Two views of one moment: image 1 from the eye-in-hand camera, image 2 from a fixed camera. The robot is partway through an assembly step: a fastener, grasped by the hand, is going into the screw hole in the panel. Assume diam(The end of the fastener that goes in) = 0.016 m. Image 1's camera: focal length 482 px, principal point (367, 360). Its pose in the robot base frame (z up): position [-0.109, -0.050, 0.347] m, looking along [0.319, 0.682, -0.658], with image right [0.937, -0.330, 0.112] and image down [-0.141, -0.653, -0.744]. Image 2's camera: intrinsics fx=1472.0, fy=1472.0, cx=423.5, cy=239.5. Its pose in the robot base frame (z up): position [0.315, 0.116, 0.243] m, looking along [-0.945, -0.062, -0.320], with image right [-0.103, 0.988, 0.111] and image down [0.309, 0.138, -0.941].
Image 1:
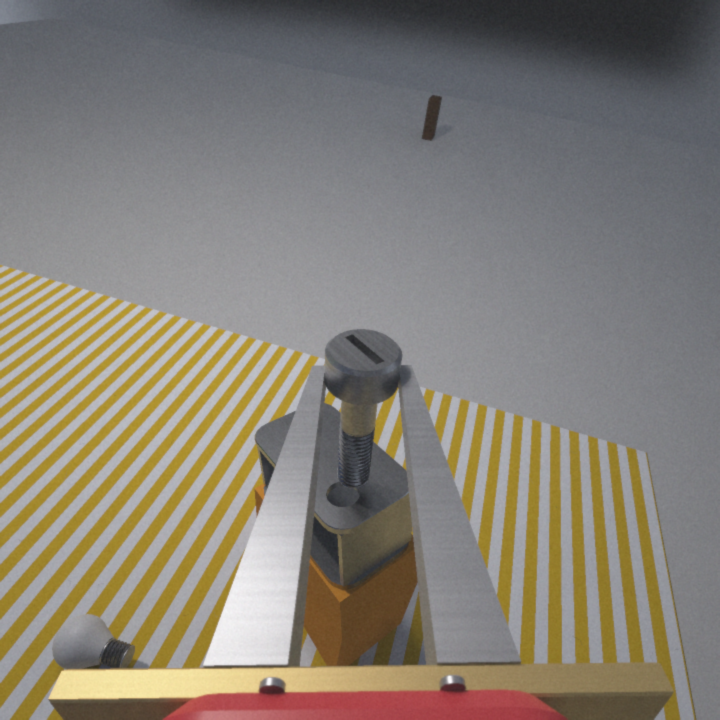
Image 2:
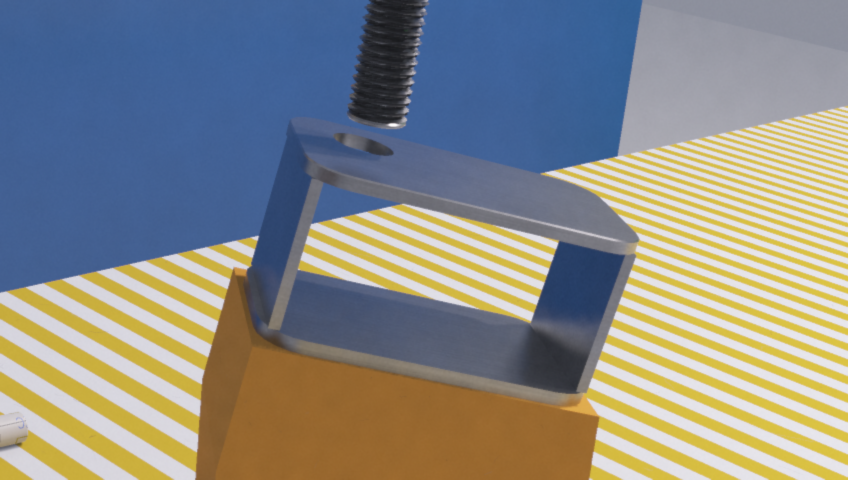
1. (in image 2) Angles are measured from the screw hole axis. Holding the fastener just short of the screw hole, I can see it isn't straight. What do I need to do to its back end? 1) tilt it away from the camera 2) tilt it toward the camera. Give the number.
1
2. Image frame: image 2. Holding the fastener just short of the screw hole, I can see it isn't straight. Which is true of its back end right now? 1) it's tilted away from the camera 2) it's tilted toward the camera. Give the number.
2
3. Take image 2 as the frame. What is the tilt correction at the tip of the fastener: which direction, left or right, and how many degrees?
Left, 6°
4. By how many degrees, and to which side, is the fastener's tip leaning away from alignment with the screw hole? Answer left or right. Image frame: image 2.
6 degrees, right
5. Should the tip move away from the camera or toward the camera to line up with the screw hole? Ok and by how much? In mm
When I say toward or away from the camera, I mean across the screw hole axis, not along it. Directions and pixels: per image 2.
Away, 6.1 mm
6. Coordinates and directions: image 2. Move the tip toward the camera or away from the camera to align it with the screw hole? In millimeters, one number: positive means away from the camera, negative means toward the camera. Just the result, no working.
6.1
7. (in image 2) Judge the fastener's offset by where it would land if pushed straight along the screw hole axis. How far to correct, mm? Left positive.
1.3 mm
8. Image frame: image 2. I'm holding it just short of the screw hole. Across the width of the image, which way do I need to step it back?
To the left.
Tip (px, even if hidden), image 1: (353, 476)
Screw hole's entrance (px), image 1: (342, 493)
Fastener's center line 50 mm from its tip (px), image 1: (359, 400)
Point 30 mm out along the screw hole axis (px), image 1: (340, 448)
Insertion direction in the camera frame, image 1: [0.00, 0.84, 0.54]
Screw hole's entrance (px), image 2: (363, 144)
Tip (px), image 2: (375, 120)
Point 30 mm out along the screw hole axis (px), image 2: (396, 34)
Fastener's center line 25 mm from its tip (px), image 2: (393, 24)
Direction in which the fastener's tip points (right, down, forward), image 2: [-0.18, 0.93, 0.31]
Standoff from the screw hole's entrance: 8.3 mm
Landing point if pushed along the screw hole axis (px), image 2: (366, 150)
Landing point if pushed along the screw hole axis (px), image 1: (353, 488)
